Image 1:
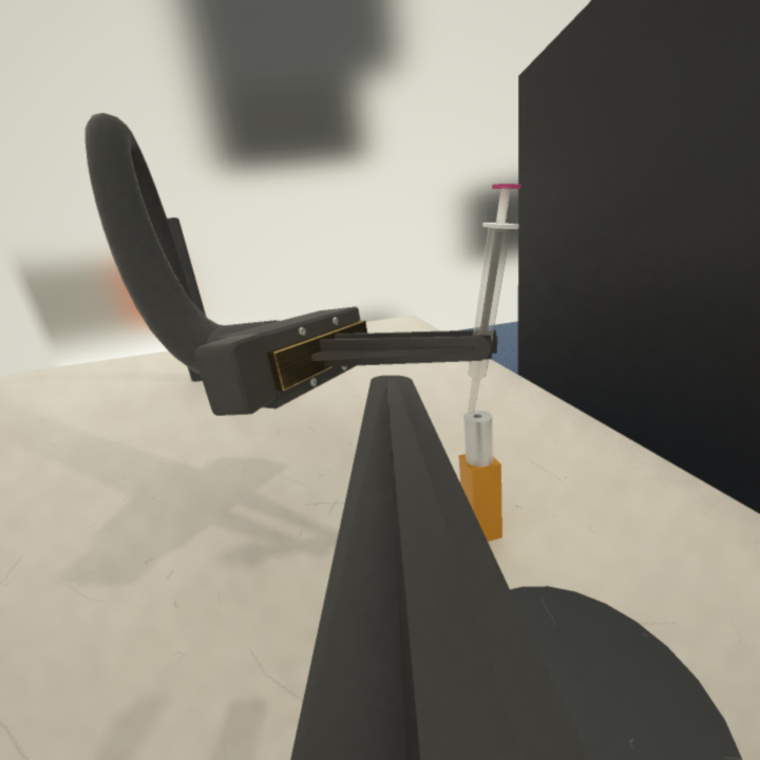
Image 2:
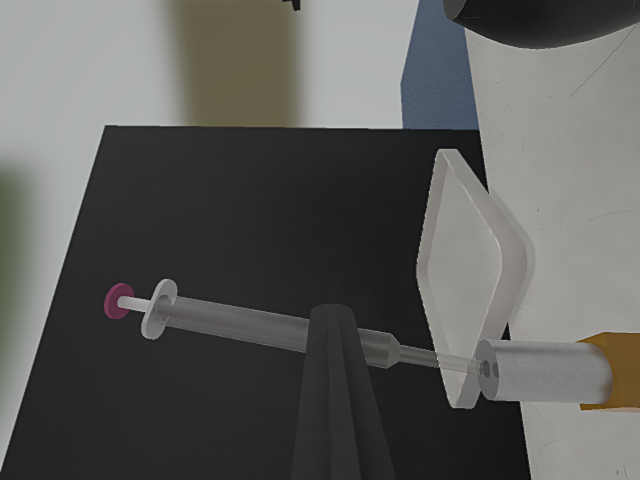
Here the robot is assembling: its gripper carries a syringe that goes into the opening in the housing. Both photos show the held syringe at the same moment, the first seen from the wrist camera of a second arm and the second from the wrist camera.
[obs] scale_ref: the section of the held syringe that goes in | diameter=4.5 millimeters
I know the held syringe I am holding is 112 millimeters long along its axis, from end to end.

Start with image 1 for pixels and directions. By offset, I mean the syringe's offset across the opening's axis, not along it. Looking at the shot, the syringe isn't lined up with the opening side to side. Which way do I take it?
Right
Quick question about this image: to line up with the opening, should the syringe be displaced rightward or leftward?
It should be displaced rightward.
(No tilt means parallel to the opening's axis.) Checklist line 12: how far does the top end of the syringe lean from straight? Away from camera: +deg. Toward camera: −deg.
-6°
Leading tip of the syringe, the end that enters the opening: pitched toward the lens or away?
Away
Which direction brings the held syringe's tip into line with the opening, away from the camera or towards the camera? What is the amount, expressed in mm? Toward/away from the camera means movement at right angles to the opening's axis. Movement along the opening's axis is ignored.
away, 1.3 mm
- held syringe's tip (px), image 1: [470, 412]
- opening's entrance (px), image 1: [477, 416]
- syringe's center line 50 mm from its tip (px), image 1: [484, 327]
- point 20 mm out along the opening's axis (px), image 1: [476, 383]
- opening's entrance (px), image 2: [486, 369]
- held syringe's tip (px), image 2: [481, 368]
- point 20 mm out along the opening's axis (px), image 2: [413, 366]
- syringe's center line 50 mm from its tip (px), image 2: [300, 334]
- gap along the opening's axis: 2.8 mm
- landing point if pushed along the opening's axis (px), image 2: [491, 368]
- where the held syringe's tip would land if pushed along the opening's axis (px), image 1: [471, 417]
